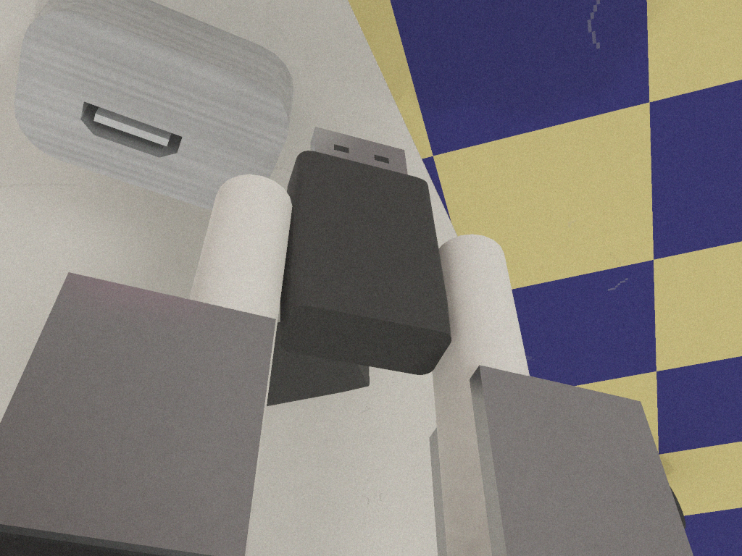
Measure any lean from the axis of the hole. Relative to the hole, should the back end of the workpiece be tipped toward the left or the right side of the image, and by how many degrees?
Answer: Toward the left side, 2 degrees

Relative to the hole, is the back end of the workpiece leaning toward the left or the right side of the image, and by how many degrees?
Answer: Toward the right side, 2 degrees

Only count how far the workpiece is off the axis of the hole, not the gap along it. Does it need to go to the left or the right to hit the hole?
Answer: left

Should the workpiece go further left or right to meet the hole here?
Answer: left

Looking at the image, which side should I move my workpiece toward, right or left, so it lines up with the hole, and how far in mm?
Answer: Left, 33.3 mm

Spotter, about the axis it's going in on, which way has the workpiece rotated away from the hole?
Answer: Counterclockwise

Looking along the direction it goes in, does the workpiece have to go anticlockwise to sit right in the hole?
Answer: No

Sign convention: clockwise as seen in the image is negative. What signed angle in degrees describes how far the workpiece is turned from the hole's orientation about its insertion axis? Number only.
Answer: 6
